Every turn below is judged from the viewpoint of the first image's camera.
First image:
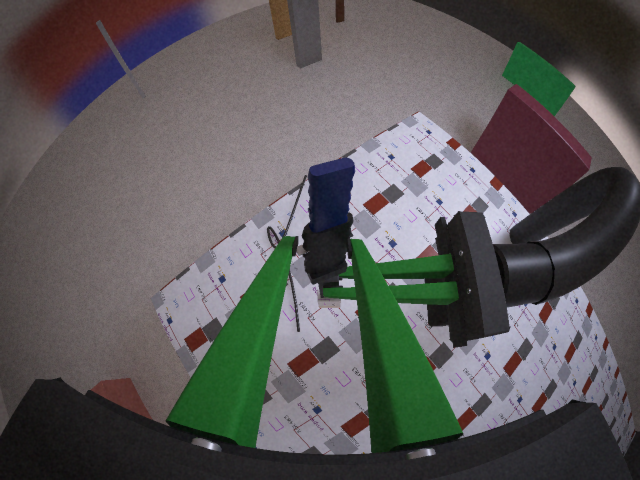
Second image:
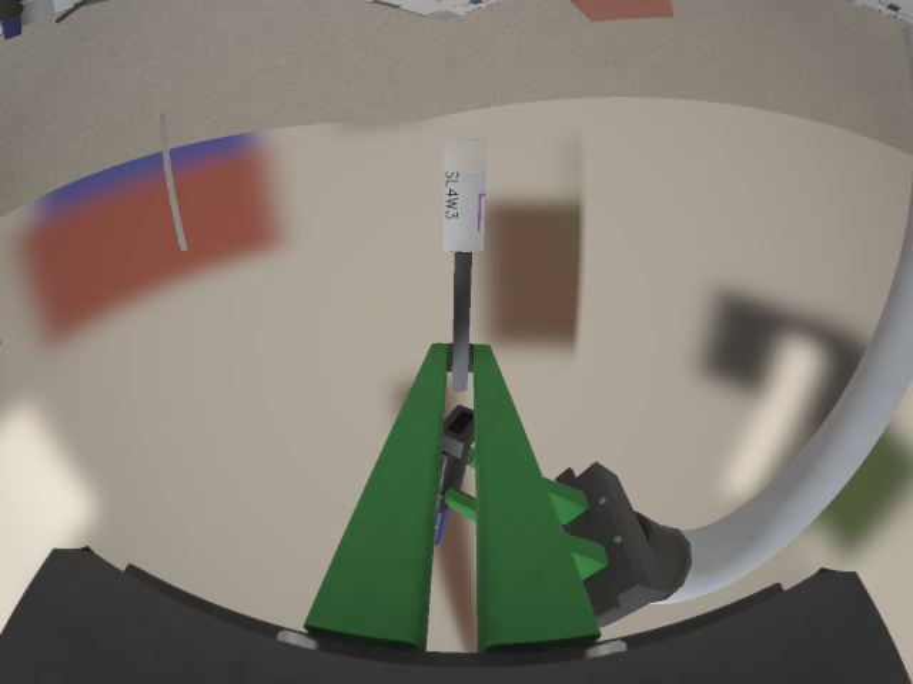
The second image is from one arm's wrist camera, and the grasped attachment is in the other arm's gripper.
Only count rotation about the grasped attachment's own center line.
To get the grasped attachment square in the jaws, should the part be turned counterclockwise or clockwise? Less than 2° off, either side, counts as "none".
Clockwise
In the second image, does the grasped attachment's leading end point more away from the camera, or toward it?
Toward
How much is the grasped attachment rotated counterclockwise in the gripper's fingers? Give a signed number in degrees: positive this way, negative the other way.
+26.0
